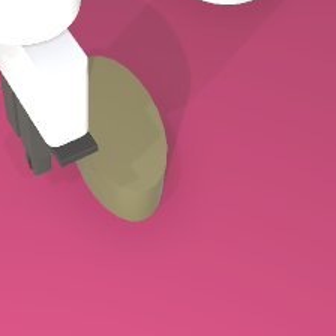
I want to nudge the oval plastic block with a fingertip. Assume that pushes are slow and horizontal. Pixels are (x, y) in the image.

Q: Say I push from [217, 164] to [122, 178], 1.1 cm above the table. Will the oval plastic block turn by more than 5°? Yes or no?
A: Yes
